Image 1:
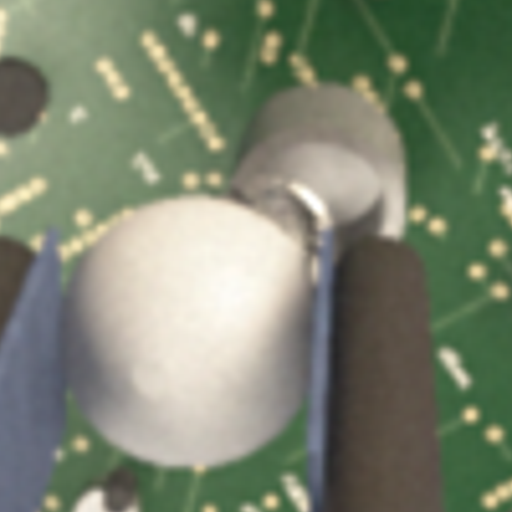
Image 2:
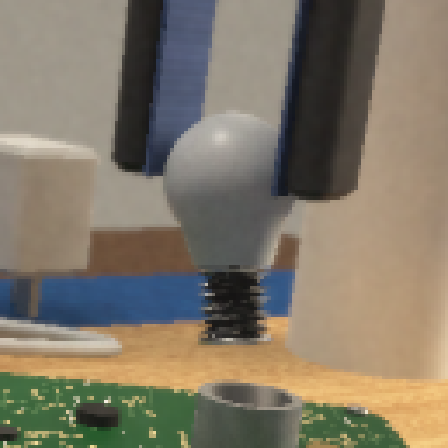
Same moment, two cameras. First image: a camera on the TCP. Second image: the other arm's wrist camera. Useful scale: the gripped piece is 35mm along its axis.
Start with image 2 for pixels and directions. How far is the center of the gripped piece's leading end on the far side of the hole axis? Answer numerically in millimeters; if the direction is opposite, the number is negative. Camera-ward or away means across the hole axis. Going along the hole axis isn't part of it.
2

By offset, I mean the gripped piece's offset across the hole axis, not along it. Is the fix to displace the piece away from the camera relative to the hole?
No

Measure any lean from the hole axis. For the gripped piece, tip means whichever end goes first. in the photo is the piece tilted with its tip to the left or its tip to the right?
right

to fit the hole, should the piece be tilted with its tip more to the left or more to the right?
left

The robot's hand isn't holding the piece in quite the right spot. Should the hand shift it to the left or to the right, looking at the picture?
It should shift it to the right.

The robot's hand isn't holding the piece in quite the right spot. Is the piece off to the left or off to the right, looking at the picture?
It's off to the left.

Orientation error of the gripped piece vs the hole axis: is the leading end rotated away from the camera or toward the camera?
Toward

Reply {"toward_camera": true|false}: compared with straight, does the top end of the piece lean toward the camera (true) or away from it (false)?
{"toward_camera": false}
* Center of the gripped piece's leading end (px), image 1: (271, 238)
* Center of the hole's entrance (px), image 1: (316, 209)
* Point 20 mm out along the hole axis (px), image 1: (310, 293)
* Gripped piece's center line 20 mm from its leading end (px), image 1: (209, 309)
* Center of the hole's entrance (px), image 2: (250, 395)
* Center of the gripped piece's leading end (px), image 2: (235, 342)
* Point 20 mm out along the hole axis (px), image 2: (268, 269)
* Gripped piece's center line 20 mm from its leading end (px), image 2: (231, 214)
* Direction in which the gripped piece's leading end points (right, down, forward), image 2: [0.04, 0.99, 0.11]
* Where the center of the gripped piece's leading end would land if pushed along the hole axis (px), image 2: (228, 389)
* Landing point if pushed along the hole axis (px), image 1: (275, 208)
